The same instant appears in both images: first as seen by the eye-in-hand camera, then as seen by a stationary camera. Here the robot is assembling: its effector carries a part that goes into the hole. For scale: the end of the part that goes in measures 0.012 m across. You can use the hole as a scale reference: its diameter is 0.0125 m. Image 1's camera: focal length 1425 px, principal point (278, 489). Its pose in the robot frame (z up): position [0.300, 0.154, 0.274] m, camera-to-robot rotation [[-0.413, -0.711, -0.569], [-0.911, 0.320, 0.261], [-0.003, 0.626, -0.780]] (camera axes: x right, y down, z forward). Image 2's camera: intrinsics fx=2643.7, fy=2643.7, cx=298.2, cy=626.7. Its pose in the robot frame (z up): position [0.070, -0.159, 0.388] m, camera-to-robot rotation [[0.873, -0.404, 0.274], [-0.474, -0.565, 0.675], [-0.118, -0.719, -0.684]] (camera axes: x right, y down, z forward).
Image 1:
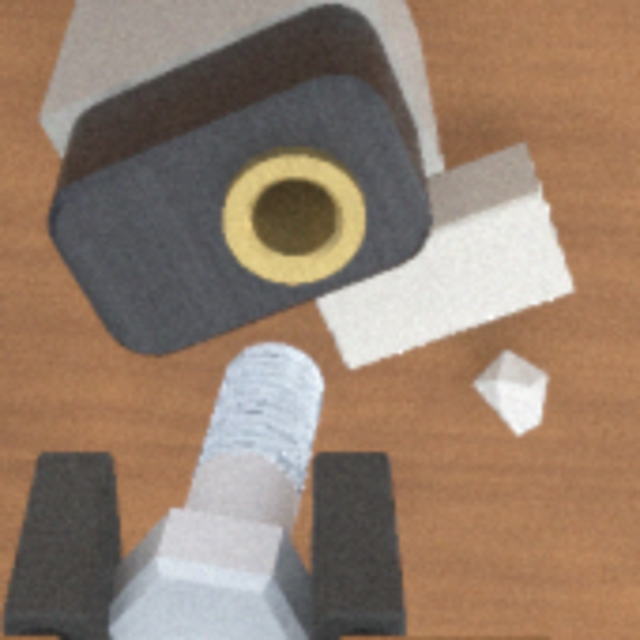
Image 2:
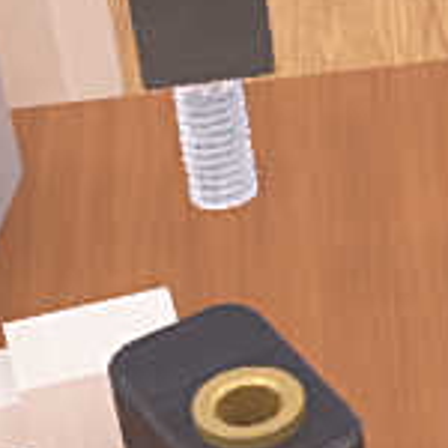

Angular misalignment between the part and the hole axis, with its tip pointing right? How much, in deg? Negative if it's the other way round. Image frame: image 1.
8.3
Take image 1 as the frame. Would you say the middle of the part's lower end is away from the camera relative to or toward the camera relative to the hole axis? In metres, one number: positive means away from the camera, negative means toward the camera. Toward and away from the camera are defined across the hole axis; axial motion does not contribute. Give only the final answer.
-0.0018
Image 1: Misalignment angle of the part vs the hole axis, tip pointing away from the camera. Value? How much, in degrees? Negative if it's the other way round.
0.2
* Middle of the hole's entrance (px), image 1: (294, 221)
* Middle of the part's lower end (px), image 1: (275, 382)
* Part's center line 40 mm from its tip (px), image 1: (214, 612)
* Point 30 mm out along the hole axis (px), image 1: (295, 334)
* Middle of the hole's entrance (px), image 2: (247, 401)
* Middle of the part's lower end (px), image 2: (224, 194)
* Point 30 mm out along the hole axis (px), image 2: (225, 267)
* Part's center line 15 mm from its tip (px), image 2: (211, 113)
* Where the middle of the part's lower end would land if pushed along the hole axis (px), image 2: (256, 392)
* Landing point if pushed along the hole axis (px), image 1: (277, 210)
